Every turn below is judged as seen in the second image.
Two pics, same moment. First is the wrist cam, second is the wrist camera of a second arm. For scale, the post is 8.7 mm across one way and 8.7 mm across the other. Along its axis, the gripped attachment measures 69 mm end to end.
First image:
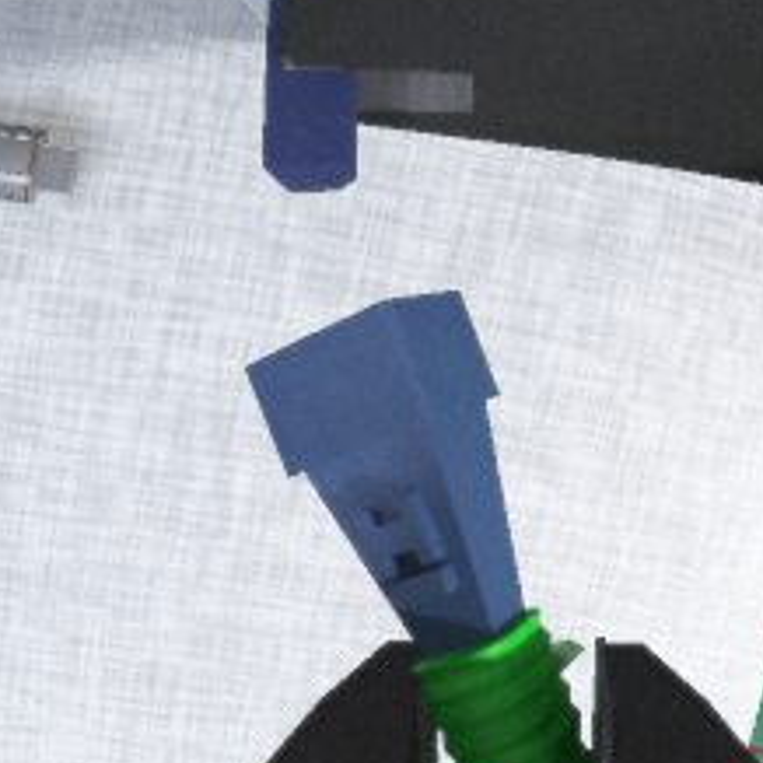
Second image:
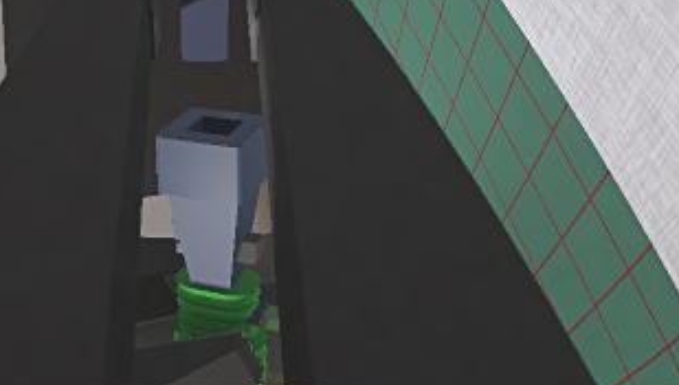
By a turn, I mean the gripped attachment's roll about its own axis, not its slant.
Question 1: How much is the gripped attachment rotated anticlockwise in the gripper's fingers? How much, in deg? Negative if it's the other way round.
-23
